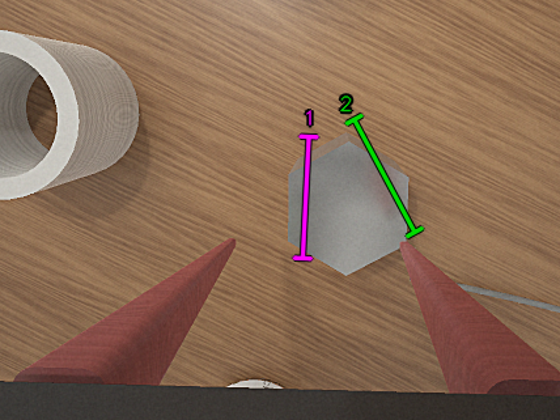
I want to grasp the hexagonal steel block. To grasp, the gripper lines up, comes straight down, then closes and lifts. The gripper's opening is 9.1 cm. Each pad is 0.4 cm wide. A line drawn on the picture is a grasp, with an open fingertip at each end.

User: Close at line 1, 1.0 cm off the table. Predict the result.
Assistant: It slips out of the fingers as they lift.
